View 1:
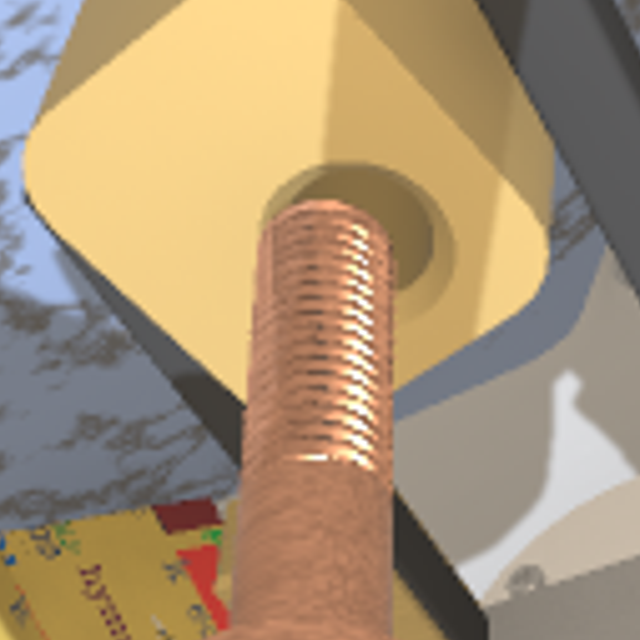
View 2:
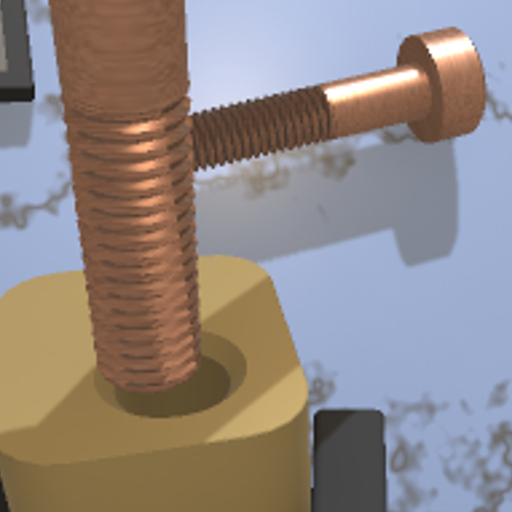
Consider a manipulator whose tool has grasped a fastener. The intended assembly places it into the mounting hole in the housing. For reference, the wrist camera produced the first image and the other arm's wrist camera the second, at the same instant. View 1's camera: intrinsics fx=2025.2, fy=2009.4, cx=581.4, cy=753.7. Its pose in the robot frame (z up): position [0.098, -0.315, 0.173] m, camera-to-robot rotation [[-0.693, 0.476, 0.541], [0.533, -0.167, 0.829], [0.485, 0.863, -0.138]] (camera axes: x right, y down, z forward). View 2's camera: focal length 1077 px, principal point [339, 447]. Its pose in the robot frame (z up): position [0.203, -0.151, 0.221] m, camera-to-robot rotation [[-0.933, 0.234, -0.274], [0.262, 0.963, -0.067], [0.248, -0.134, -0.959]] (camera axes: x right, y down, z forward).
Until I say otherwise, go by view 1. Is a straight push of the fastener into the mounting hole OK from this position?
Not yet. Tilt the fastener's rear end 5° left, pivoting on its tip. Move the fastener 2.5 mm right and 0.7 mm to the near side. Then push it straight in.
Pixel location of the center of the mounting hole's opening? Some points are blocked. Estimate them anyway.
[357, 249]
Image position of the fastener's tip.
[326, 253]
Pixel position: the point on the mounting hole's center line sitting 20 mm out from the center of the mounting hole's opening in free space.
[331, 389]
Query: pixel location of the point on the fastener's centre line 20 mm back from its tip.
[320, 402]
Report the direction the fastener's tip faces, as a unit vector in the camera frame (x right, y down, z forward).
[-0.06, -0.76, 0.65]
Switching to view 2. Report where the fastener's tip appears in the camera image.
[149, 361]
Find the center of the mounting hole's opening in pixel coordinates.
[170, 370]
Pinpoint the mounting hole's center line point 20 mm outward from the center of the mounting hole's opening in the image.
[149, 208]
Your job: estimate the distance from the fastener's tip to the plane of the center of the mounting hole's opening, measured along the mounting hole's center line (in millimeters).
0.6 mm
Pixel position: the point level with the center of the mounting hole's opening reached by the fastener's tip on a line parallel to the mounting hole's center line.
[150, 365]
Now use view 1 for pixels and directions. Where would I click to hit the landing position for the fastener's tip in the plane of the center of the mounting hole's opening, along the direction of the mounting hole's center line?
[327, 249]
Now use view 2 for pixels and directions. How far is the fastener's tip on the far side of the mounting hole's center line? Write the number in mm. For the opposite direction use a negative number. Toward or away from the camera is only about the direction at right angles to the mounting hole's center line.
1.5
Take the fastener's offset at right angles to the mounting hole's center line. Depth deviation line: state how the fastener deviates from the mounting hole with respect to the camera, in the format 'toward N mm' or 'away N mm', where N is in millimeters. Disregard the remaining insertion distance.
away 1.5 mm
